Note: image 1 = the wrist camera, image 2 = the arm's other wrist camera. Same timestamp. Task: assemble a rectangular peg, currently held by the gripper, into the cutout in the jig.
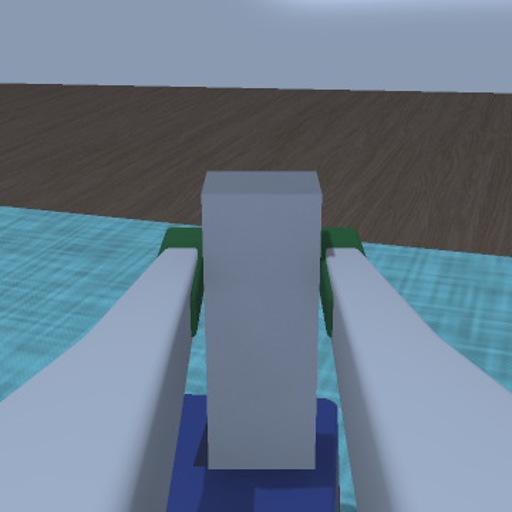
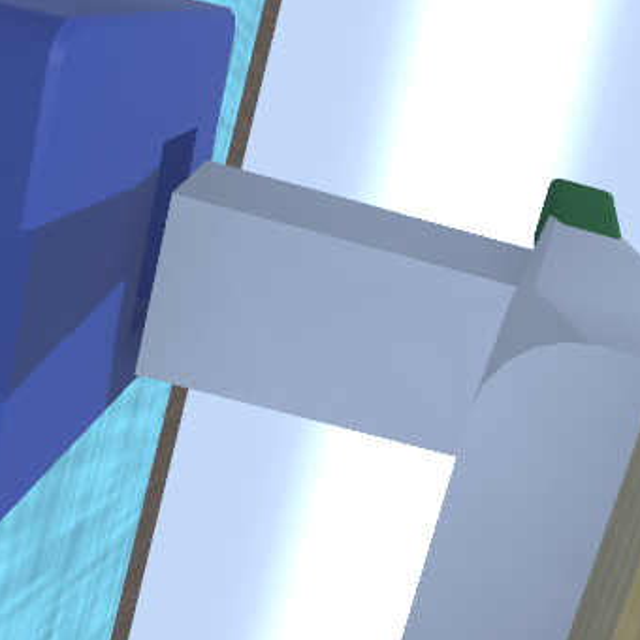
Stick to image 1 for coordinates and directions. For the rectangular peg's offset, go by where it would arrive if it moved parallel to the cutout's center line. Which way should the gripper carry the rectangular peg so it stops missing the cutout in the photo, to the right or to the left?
It should carry it to the left.
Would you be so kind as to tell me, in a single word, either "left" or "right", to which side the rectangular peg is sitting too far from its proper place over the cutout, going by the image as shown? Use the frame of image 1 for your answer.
right
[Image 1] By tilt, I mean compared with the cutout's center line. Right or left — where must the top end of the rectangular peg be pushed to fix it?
It must be pushed to the left.
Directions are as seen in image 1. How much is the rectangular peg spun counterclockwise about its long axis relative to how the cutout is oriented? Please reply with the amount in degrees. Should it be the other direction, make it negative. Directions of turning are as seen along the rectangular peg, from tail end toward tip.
+7
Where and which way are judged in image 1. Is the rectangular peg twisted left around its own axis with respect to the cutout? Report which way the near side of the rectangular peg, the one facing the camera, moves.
No
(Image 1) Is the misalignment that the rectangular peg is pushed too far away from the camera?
No
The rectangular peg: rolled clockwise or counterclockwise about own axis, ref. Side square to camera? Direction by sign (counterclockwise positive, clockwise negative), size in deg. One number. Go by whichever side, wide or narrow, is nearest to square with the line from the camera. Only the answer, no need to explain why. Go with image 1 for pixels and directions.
0
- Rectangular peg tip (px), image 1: x=261, y=446
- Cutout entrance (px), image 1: x=249, y=445
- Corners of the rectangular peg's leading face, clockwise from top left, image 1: x=213, y=426, x=310, y=426, x=314, y=469, x=208, y=469
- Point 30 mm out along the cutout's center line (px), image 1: x=241, y=319
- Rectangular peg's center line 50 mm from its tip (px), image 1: x=261, y=222
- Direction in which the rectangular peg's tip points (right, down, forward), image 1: [0.00, 0.96, 0.29]
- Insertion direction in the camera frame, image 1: [0.05, 0.95, 0.29]
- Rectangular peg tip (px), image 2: x=171, y=264
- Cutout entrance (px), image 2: x=164, y=228
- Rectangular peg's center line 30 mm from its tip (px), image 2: x=436, y=334
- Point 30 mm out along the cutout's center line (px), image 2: x=427, y=285
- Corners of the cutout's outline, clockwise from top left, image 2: x=163, y=141, x=198, y=126, x=165, y=303, x=128, y=337
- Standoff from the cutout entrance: 2 mm
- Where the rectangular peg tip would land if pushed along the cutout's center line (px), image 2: x=152, y=260
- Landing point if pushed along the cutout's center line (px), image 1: x=262, y=455
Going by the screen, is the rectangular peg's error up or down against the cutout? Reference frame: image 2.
The error is down on the screen.
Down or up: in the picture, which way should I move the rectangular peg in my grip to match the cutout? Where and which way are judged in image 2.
up
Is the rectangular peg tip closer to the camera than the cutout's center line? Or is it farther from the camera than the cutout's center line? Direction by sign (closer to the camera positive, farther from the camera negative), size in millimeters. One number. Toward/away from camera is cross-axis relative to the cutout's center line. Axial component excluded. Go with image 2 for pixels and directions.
+2
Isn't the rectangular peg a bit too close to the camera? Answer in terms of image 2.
Yes
